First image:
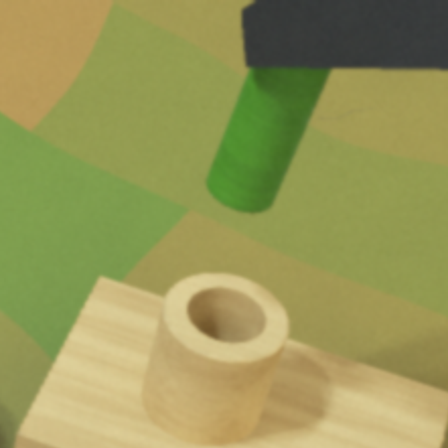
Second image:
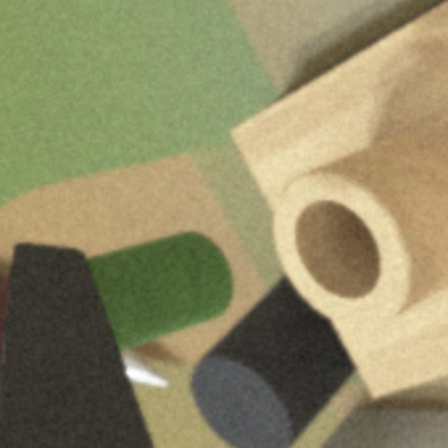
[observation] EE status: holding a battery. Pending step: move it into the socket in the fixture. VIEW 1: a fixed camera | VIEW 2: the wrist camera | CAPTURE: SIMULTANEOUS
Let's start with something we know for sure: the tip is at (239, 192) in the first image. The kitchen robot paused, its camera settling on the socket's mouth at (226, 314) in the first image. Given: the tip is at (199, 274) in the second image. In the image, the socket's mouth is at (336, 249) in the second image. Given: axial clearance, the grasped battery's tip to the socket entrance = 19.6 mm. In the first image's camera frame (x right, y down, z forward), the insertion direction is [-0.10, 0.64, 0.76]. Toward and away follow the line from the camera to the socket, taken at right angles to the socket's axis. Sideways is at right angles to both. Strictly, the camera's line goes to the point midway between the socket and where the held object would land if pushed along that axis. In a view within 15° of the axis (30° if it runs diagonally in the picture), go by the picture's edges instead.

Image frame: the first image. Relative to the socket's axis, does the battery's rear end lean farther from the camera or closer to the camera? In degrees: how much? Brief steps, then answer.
Tip at (239, 192)
20 mm back along its center line: (287, 75)
If it were straight, that would be at (271, 76)
The difference has a component of 5.9 px farther from the camera
At about 4.09 px/mm, that's 5.9 / 4.09 = 1.4 mm
Its rear end leans asin(1.4 / 20) = 4° that way, so its tip points closer to the camera
So: farther, 4 deg
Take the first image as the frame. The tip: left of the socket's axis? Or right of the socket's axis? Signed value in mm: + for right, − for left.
-3.3
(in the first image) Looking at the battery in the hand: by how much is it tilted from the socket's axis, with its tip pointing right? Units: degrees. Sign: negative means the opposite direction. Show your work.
Tip at (239, 192)
20 mm back along its center line: (287, 75)
If it were straight, that would be at (271, 76)
The difference has a component of 14.8 px right
At about 7.35 px/mm, that's 14.8 / 7.35 = 2.0 mm
Its rear end leans asin(2.0 / 20) = 6° that way, so its tip points left
So: -6
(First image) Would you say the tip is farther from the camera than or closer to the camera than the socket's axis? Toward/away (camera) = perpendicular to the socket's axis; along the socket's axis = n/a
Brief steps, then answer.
The first image: tip at (239, 192), socket at (226, 314)
The second image: tip at (199, 274), socket at (336, 249)
Let g be the gap along the axis, d the offset away from the first image's camera, and s the offset to the right in the first image
s ≈ -3.3 mm
In the first image it looks 17.6 mm out along the axis: 0.75 g + 0.66 d + 0.01 s = 17.6
In the second image it looks -4.0 mm across the axis (down is positive): -1.0 d - 0.07 s = -4.0
Solving: g = 19.8 mm, d = 4.2 mm
So: farther
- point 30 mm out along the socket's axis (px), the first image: (273, 157)
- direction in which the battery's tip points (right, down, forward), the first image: [-0.21, 0.66, 0.72]
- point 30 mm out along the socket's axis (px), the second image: (174, 326)
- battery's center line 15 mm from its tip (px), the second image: (114, 300)
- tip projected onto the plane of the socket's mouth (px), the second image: (301, 229)
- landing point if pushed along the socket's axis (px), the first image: (211, 291)
